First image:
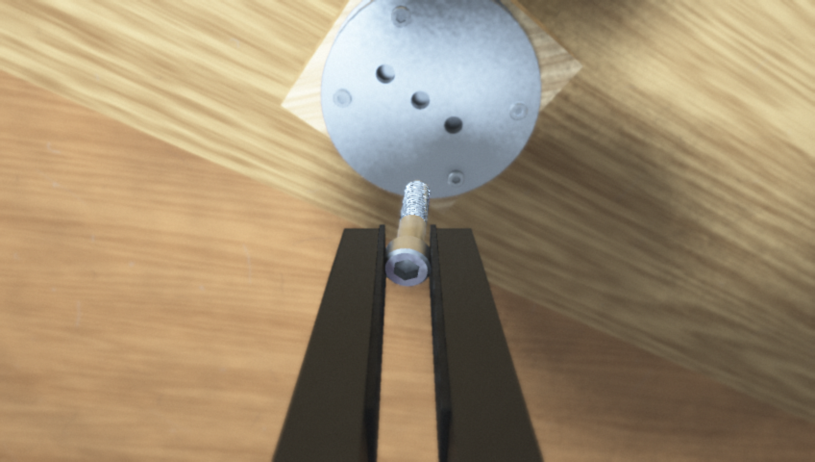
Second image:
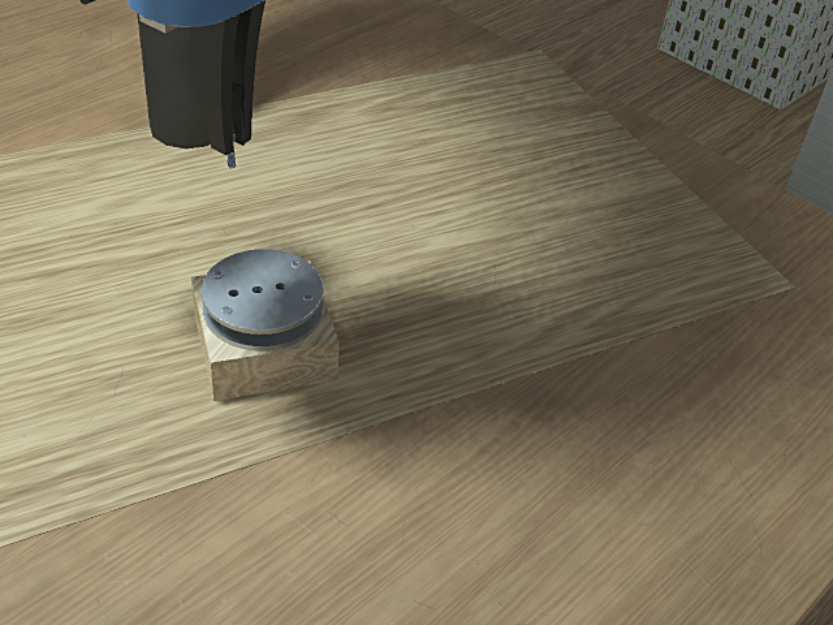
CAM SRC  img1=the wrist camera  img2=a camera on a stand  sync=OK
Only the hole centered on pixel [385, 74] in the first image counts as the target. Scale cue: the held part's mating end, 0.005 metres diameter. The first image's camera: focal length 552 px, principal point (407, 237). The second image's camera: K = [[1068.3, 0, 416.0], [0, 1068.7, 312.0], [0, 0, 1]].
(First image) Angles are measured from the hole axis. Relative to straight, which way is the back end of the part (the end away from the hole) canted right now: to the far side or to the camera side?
Far side
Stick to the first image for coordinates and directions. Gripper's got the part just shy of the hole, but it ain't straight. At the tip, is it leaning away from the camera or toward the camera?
Toward
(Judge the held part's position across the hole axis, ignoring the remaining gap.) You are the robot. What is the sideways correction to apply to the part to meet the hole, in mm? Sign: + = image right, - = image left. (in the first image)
-9.1 mm
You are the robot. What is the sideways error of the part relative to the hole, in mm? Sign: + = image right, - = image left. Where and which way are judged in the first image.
+9.1 mm
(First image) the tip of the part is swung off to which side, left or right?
right
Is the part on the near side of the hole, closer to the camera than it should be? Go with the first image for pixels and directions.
Yes
